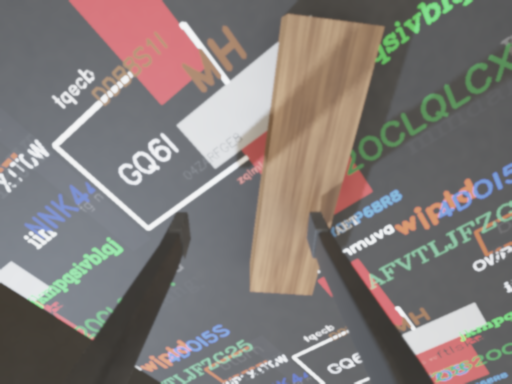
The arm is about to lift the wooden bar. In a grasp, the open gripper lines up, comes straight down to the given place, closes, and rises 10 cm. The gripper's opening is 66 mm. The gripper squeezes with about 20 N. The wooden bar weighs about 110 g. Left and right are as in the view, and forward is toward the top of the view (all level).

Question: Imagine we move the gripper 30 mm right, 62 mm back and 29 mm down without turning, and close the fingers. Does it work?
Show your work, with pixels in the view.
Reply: Open fingertips: [246, 273] and [334, 272]
Their height above the table: 4 mm
Way in: clear.
The fingers overlap it by 22 mm from their tips.
Width at the pads: 42 mm
Once gripped, the pads press on it head-on.
Weight: about 110 g
Center of mass: [299, 177], 79 mm horizontally from the middle of where it's gripped
The pads can hold that.
Answer: Yes.

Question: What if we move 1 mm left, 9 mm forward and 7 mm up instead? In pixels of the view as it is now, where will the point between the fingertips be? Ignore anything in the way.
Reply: [247, 218]

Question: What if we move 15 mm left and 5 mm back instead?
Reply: [222, 232]

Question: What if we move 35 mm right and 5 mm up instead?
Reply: [313, 230]
